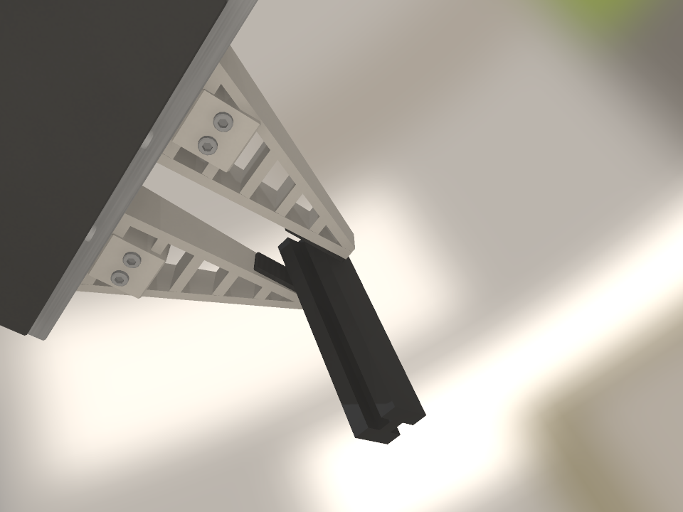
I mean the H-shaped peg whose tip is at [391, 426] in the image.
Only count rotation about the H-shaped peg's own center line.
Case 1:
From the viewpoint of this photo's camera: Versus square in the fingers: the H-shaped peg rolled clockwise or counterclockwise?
clockwise
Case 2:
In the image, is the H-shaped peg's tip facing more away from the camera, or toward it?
toward
